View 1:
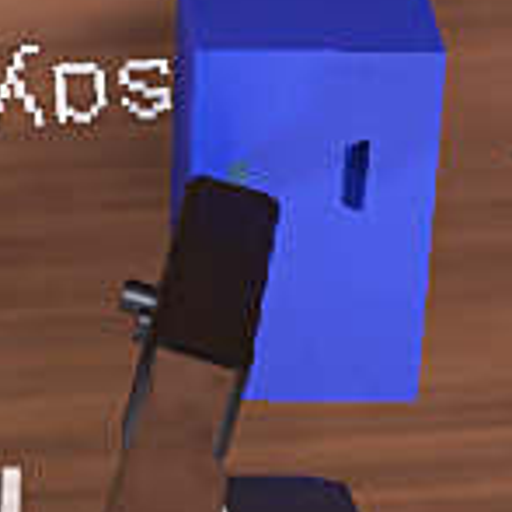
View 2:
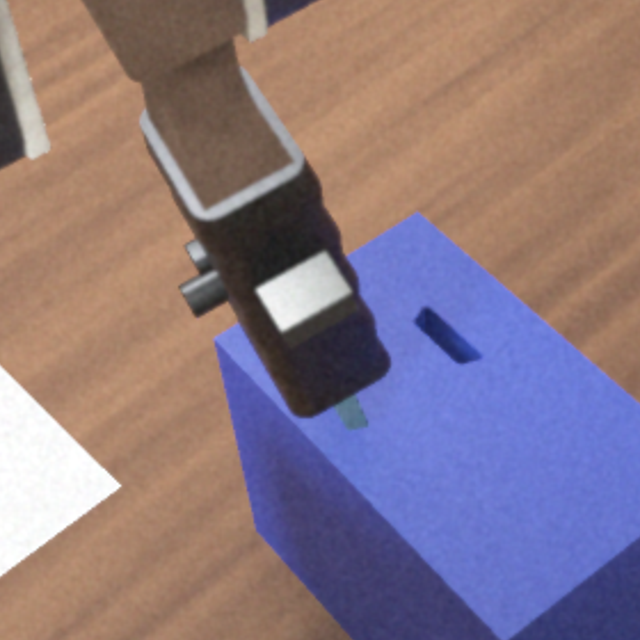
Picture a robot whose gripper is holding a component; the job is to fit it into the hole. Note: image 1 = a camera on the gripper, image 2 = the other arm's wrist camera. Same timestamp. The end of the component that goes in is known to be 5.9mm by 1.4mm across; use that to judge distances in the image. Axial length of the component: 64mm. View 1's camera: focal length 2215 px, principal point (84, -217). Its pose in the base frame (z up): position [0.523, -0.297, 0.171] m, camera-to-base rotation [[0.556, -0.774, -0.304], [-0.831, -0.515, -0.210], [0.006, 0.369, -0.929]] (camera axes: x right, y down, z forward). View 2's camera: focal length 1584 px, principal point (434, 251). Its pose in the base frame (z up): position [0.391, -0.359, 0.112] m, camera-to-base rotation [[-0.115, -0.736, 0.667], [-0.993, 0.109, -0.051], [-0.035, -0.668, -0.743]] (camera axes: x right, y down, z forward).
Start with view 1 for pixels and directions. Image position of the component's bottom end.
(232, 190)
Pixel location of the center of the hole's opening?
(355, 176)
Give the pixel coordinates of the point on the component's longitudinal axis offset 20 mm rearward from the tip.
(198, 342)
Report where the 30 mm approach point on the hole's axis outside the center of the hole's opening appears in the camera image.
(411, 430)
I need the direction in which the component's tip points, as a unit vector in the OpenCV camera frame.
[0.18, -0.34, 0.92]
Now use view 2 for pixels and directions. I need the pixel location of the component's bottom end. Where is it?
(341, 401)
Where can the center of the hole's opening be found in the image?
(445, 336)
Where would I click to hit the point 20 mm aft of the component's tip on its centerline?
(259, 224)
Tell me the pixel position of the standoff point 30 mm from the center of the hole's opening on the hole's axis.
(429, 1)
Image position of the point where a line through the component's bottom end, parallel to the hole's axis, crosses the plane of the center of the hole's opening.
(343, 412)
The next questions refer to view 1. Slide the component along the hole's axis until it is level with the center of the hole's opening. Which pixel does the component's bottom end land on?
(230, 181)
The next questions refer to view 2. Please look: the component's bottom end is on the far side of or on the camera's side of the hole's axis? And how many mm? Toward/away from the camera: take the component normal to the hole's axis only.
camera's side, 6 mm
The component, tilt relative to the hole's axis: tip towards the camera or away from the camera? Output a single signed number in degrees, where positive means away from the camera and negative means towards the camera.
4.9
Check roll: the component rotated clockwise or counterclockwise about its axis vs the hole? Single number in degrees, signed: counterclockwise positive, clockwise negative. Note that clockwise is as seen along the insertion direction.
-11.5
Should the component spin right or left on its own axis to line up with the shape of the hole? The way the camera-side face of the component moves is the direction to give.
right
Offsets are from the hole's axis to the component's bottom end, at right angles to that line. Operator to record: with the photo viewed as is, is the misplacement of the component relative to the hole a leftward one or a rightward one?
Leftward
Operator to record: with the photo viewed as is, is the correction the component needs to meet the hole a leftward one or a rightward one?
Rightward
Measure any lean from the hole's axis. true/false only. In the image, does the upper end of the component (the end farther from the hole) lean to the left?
true
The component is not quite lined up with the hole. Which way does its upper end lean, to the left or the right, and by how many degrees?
To the left, 9.4°
